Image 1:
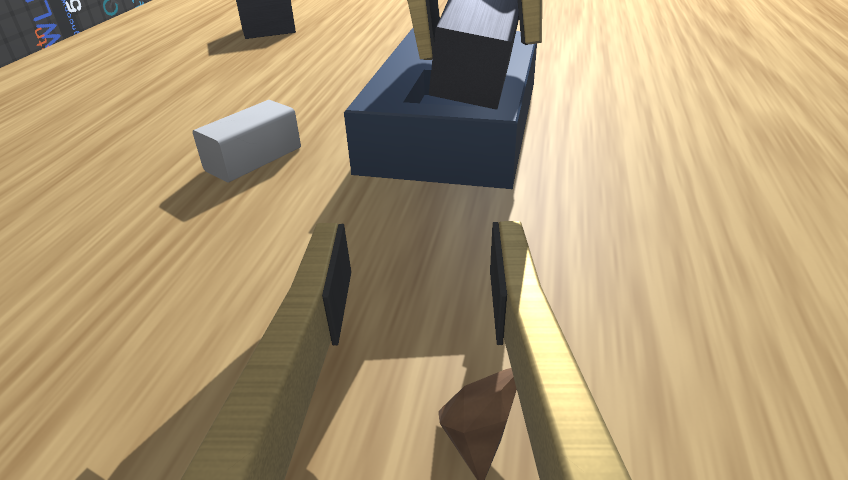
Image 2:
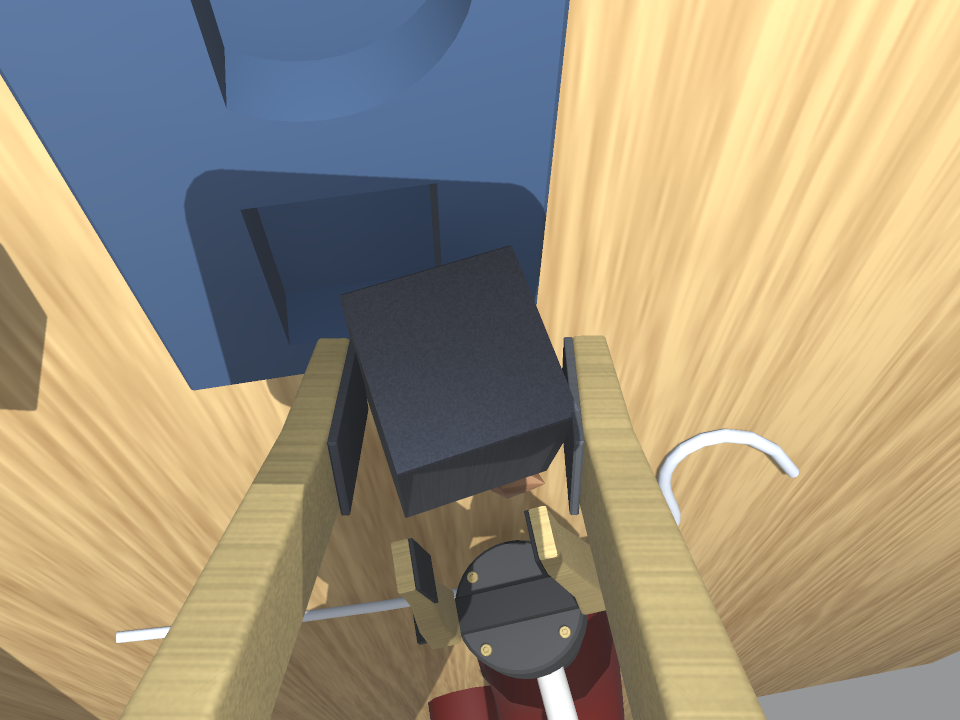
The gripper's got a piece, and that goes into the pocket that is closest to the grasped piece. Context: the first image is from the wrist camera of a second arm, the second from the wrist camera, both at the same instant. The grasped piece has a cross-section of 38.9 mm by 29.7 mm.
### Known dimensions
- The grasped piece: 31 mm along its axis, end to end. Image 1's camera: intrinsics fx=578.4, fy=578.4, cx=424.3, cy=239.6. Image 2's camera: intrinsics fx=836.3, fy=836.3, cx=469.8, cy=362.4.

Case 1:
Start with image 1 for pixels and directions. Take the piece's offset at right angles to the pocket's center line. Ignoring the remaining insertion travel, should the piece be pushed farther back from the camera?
Yes.
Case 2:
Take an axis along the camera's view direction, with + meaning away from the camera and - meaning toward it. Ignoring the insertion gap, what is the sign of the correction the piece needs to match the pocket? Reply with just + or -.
+
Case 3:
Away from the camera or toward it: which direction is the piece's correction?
Away from the camera.
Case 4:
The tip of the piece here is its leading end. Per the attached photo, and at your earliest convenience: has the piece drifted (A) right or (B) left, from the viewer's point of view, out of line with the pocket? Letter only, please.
A
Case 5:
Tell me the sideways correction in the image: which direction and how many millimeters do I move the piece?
Left, 10.6 mm
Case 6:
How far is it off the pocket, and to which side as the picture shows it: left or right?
10.6 mm to the right
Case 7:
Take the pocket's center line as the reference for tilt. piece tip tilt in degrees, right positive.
-7
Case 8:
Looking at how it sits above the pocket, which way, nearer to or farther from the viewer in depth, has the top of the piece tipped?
Toward the viewer
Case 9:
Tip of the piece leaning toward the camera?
No
